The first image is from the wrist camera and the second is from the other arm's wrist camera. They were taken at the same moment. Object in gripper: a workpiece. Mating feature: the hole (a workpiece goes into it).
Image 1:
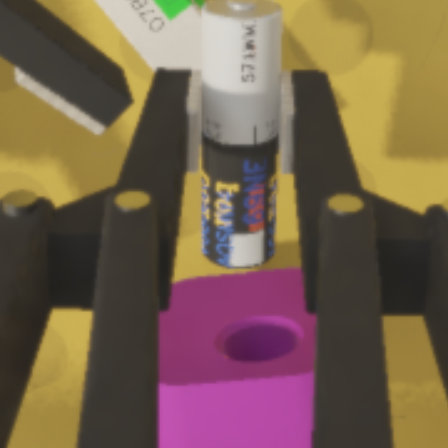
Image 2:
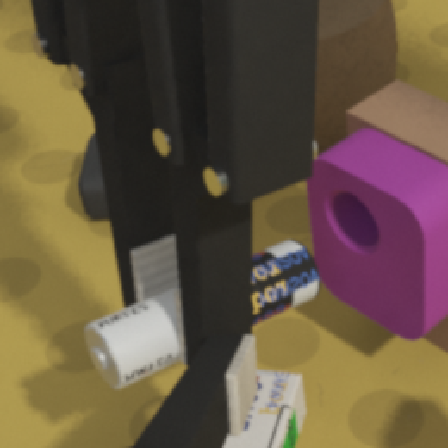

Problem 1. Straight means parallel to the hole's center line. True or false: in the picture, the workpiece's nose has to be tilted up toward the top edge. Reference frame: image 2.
True
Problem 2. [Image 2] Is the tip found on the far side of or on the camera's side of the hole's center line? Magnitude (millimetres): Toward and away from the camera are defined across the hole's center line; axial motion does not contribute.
camera's side, 0.8 mm
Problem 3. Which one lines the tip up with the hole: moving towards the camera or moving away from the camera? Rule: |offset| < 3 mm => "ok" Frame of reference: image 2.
ok
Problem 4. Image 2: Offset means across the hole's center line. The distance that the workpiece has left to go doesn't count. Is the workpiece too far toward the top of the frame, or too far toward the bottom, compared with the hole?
Too far toward the bottom
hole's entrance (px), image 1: [258, 338]
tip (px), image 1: [238, 250]
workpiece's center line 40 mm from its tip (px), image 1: [241, 59]
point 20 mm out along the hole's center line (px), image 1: [247, 245]
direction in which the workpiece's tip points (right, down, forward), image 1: [-0.01, 0.93, 0.36]
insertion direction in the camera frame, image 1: [0.11, 0.97, 0.23]
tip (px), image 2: [302, 268]
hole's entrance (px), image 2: [352, 222]
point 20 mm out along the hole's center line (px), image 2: [292, 265]
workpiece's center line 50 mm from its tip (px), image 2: [101, 357]
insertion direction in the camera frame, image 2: [0.64, -0.54, 0.54]
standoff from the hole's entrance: 18.8 mm
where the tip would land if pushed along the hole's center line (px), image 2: [358, 227]
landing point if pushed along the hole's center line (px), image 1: [249, 337]
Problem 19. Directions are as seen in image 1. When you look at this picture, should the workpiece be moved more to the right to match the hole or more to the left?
right
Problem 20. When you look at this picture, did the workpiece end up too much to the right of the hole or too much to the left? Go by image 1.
left
